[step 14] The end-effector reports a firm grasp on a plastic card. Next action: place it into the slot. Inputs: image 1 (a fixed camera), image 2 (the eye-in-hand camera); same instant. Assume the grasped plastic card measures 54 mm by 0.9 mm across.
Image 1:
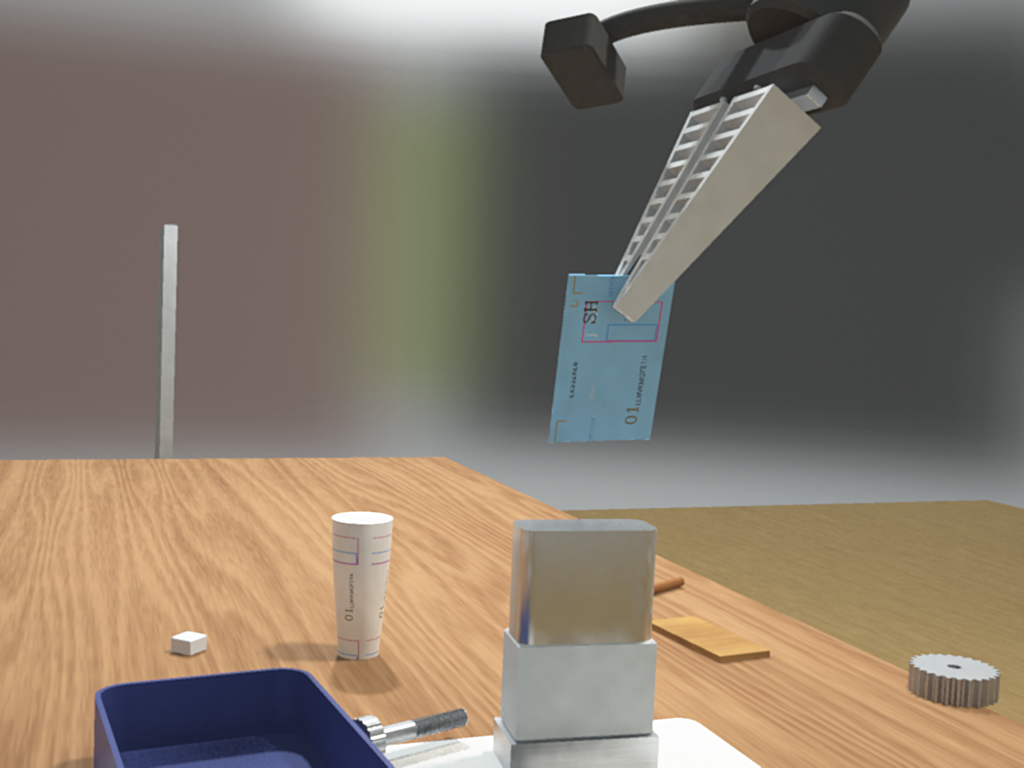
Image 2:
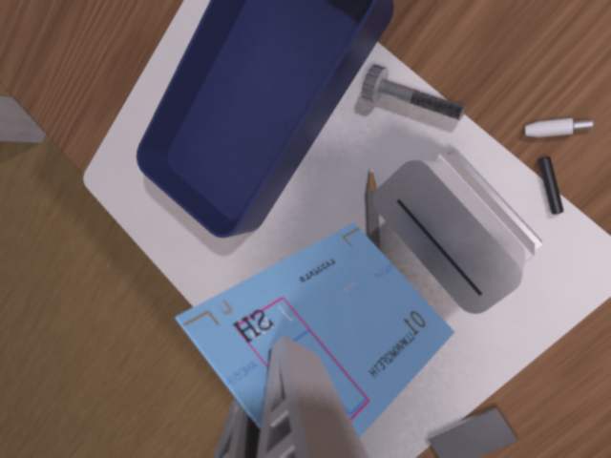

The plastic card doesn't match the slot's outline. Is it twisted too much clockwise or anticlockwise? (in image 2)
anticlockwise
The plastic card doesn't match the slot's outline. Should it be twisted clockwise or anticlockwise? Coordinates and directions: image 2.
clockwise
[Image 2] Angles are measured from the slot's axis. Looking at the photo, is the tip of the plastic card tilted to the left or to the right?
To the right.
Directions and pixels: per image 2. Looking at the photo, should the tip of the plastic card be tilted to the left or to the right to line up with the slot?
To the left.
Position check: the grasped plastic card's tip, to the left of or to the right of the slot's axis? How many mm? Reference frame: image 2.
5.1 mm left
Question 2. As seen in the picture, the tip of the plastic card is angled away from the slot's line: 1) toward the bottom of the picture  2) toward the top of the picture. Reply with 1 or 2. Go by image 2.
2
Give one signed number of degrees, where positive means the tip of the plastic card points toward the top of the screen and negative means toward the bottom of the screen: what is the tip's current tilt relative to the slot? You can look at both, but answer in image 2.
12
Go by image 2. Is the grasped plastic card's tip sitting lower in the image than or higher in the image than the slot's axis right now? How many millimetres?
4.8 mm lower
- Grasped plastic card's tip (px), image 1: (599, 440)
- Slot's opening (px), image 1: (591, 526)
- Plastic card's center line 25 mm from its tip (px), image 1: (606, 394)
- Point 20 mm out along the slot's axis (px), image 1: (593, 487)
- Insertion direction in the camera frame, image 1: [-0.04, 1.00, 0.07]
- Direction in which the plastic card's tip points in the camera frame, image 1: [-0.10, 0.92, 0.37]
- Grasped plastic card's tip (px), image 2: (402, 275)
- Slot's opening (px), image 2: (438, 246)
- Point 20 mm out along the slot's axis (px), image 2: (429, 253)
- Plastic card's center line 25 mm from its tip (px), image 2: (367, 302)
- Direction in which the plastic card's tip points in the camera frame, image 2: [0.61, -0.30, 0.73]
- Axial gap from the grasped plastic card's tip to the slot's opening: 44.8 mm
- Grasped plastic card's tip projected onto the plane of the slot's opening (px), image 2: (426, 256)
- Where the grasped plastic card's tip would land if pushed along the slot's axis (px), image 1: (595, 529)
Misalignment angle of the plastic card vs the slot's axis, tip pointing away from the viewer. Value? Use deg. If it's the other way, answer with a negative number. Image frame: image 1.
18
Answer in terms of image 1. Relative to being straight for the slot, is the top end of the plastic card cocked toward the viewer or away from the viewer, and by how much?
Toward the viewer, 18°
